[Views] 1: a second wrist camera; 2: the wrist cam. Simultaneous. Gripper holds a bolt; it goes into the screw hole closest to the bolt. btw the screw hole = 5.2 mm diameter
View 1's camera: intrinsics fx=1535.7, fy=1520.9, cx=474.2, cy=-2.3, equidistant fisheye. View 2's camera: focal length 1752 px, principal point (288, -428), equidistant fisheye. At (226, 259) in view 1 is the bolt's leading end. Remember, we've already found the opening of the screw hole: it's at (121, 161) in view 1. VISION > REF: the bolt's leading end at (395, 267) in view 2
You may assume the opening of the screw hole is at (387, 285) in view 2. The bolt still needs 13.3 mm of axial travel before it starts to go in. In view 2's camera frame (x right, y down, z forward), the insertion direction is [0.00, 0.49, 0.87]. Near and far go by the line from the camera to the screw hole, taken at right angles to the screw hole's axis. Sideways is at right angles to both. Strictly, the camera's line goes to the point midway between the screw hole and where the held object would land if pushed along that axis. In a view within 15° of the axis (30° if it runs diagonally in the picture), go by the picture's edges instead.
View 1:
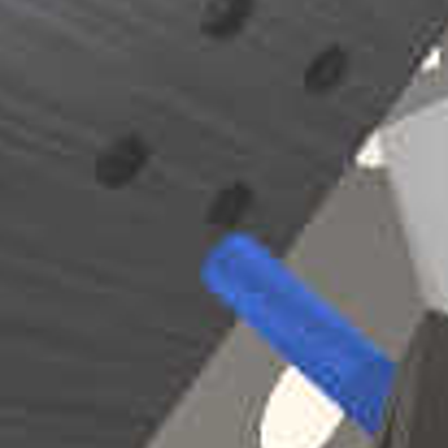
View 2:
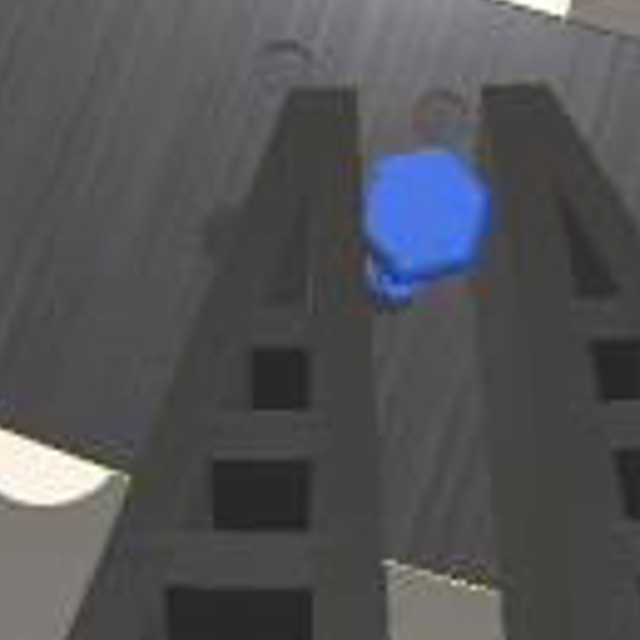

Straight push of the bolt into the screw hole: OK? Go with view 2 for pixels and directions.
Yes. It's lined up and straight, so slide it straight in.
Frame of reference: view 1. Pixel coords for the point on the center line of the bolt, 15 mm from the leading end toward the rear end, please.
(363, 382)
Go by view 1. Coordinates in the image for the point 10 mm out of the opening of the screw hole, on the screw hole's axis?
(199, 234)
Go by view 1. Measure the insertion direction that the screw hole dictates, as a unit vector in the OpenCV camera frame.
[-0.70, -0.48, 0.53]
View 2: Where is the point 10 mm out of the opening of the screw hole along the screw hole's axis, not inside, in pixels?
(393, 272)
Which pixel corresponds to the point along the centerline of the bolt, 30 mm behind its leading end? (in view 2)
(422, 212)
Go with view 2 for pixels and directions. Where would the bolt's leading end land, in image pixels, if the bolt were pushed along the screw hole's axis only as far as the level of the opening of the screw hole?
(386, 285)
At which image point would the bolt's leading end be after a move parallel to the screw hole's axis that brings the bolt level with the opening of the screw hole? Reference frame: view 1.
(122, 161)
